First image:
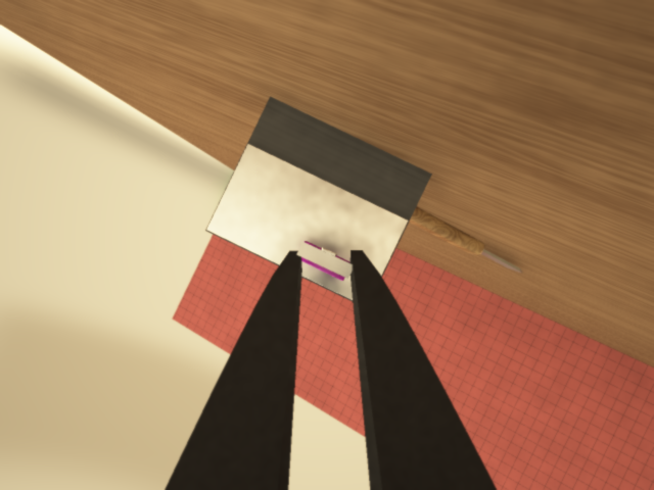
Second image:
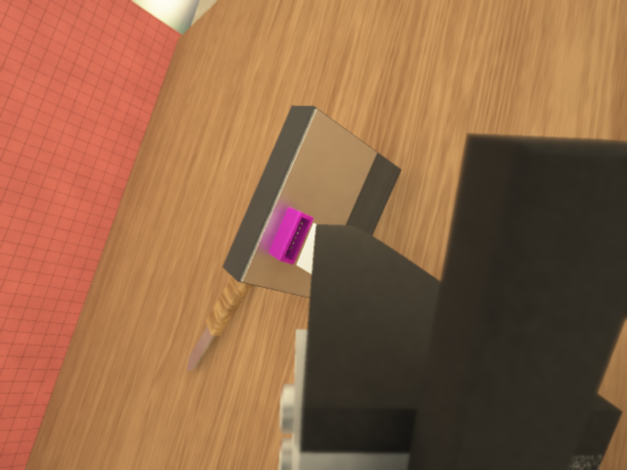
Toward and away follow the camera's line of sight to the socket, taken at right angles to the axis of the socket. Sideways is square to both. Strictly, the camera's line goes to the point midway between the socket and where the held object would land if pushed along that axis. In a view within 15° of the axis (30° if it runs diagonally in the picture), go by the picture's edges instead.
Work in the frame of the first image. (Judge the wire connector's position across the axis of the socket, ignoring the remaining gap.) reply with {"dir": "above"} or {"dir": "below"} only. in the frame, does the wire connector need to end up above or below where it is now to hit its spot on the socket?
{"dir": "below"}
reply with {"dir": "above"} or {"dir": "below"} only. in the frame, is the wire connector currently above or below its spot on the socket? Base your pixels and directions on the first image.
{"dir": "above"}
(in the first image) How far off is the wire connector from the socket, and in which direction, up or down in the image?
1.6 mm up
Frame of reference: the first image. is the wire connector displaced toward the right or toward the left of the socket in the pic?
toward the right
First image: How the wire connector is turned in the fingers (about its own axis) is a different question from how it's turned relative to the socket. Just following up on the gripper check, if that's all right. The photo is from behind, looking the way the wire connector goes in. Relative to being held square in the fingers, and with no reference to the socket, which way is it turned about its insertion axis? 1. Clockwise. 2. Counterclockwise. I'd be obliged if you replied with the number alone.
1
